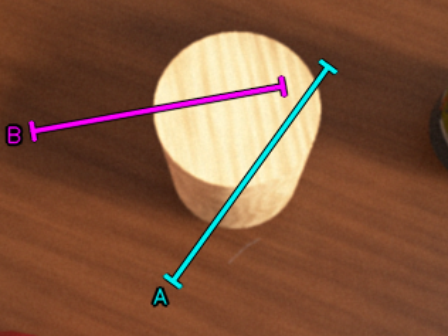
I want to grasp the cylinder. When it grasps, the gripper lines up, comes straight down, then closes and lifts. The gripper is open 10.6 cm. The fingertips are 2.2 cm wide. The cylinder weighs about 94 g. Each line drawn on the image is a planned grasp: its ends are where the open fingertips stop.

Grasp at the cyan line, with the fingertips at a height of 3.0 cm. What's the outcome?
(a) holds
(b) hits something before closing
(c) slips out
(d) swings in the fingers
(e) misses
a
